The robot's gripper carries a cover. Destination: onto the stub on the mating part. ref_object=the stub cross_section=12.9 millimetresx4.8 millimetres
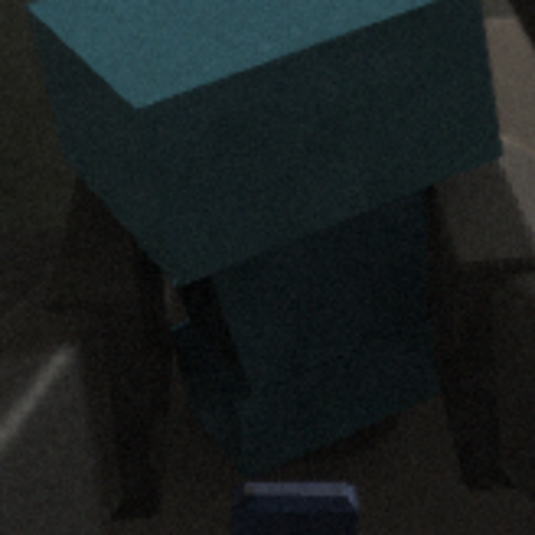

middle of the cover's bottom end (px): (320, 393)
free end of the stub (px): (294, 488)
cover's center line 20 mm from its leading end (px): (286, 225)
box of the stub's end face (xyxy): [244, 482, 346, 495]
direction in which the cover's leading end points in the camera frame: [0.18, 0.92, 0.36]
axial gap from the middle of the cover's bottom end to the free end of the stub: 10.1 mm
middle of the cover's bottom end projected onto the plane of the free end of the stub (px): (317, 482)
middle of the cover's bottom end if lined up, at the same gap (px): (297, 398)
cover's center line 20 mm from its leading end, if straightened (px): (326, 210)
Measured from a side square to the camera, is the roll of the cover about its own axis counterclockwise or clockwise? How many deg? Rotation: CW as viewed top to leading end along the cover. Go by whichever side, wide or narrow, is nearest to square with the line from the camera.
20 degrees counterclockwise
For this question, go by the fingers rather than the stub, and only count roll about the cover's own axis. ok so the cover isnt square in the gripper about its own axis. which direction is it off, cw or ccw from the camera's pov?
ccw
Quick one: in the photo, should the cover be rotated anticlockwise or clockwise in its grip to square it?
It should be rotated clockwise in its grip.
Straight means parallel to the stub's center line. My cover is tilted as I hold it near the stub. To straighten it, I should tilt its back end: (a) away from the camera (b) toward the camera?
a
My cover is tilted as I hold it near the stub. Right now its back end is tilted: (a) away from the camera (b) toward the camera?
b
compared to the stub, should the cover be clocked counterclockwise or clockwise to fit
clockwise
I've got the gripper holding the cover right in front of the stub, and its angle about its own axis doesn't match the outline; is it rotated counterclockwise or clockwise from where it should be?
It's rotated 23° counterclockwise from where it should be.
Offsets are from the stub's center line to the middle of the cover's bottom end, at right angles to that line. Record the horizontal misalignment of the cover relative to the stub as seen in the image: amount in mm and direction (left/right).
2.4 mm right
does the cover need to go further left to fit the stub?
yes
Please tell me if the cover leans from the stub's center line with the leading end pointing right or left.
right
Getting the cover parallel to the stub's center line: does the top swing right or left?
right
